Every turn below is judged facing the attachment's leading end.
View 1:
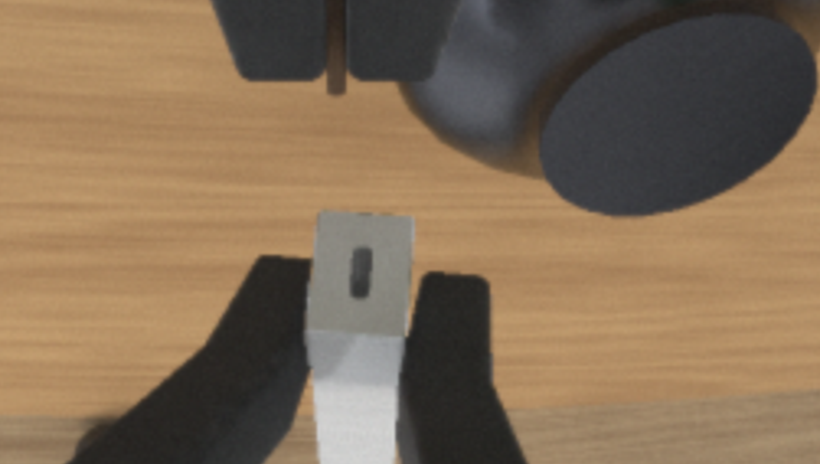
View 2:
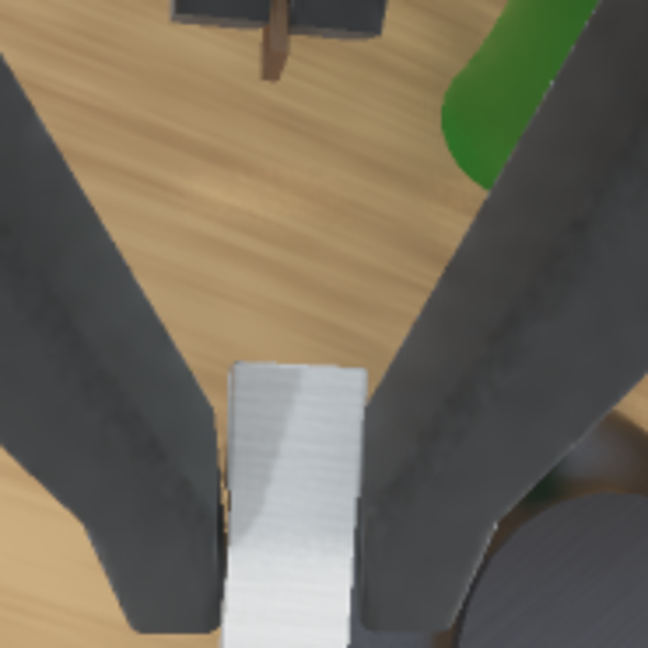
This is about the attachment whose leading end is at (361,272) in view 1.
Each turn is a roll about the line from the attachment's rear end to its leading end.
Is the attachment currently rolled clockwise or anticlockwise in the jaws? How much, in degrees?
Anticlockwise, 3.4 deg
